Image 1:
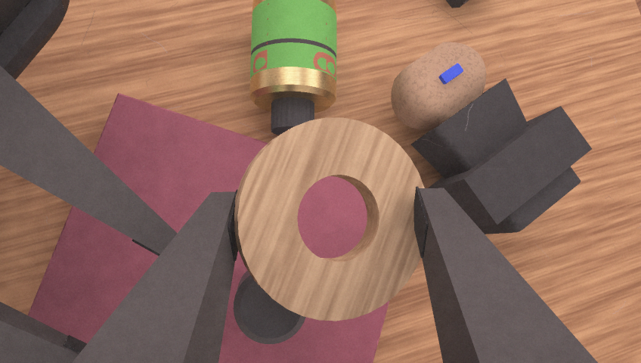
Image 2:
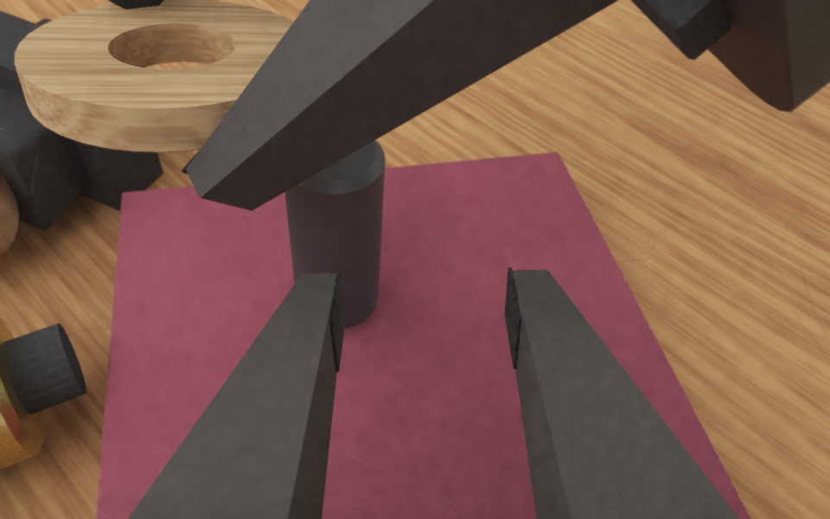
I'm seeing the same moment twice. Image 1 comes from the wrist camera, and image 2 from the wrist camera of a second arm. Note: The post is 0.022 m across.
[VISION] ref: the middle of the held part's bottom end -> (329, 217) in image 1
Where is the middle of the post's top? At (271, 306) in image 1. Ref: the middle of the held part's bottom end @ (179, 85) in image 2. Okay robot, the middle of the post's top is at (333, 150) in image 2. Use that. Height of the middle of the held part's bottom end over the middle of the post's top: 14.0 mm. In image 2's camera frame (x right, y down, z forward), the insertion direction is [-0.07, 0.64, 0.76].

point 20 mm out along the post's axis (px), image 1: (275, 316)
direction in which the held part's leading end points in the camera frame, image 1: [-0.31, 0.03, 0.95]
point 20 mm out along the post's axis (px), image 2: (331, 69)
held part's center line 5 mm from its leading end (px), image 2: (175, 60)
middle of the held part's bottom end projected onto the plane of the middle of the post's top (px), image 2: (192, 141)
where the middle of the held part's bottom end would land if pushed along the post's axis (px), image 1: (321, 220)
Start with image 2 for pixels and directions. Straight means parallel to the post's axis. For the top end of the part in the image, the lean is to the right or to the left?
right
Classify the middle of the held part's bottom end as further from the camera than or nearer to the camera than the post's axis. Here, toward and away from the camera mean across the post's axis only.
further
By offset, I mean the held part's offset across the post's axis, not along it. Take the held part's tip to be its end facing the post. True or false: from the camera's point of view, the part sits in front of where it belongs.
False
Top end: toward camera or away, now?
away
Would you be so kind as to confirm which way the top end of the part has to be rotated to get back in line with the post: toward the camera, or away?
Toward
